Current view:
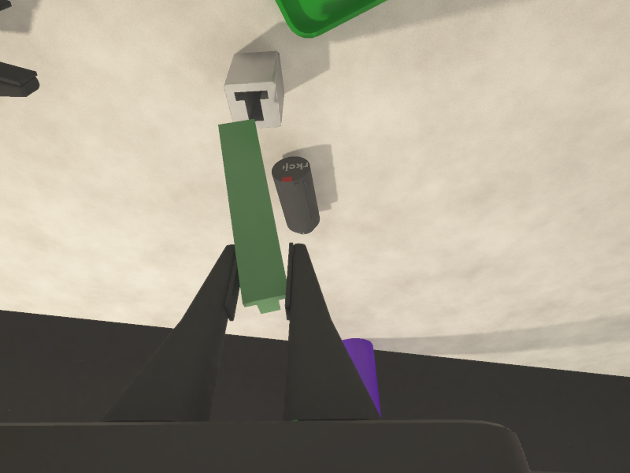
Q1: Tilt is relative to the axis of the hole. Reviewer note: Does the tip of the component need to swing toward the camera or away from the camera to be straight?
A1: The tip needs to swing 9° away from the camera.
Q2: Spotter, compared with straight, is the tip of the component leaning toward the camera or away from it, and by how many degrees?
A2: Toward the camera, 9°
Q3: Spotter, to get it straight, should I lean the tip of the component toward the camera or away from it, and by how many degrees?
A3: Away from the camera, 9°
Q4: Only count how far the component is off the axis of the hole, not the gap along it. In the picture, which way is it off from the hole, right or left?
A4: left
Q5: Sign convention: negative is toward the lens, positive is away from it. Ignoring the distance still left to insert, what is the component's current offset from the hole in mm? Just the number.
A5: 1.5
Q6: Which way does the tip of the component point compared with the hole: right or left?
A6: Left
